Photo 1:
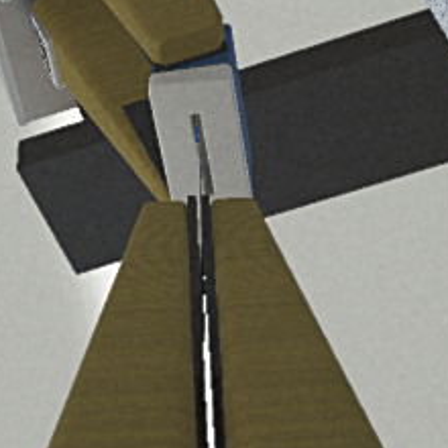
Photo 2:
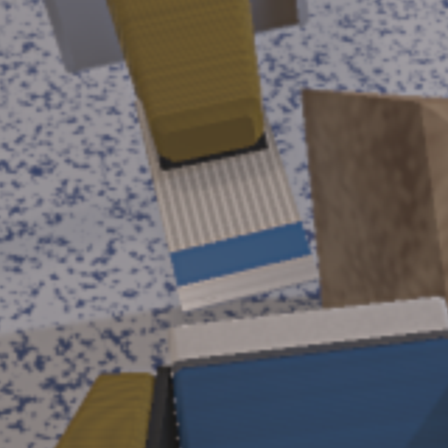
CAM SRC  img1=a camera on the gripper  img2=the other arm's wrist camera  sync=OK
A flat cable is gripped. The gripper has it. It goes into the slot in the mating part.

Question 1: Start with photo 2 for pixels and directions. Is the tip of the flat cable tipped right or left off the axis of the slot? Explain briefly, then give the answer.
Tip at [251, 295]
20 mm back along its center line: [220, 184]
If it were straight, that would be at [231, 177]
The difference has a component of 11.6 px left
At about 7.7 px/mm, that's 11.6 / 7.7 = 1.5 mm
Its tail end leans asin(1.5 / 20) = 4° that way, so its tip points right
Answer: Right
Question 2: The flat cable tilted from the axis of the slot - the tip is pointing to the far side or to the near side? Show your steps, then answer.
Tip at [251, 295]
20 mm back along its center line: [220, 184]
If it were straight, that would be at [231, 177]
The difference has a component of 4.4 px to the far side
At about 5.39 px/mm, that's 4.4 / 5.39 = 0.8 mm
Its tail end leans asin(0.8 / 20) = 2° that way, so its tip points to the near side
Answer: Near side
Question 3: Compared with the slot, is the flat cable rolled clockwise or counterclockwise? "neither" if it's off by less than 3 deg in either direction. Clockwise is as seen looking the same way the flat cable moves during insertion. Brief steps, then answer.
Across its tip, its midline runs from [184, 312] to [318, 279]
Matched to the slot, that would run from [183, 307] to [318, 284]
So it's rolled about 7° clockwise
Answer: Clockwise
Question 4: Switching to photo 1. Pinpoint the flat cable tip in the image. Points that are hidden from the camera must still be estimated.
[198, 159]
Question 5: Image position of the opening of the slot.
[202, 156]
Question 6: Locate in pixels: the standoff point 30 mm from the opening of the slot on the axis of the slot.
[198, 255]
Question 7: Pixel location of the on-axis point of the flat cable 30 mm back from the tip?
[201, 254]
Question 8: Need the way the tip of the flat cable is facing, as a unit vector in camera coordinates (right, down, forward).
[0.00, -0.50, 0.87]
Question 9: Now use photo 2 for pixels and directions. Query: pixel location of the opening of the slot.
[306, 349]
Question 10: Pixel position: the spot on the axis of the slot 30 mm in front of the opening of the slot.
[270, 167]
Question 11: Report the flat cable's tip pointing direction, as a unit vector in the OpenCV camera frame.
[0.23, 0.76, -0.61]
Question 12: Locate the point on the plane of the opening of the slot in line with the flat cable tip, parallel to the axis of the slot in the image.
[262, 356]
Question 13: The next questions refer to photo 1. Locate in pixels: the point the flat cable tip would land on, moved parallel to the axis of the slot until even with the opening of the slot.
[200, 132]
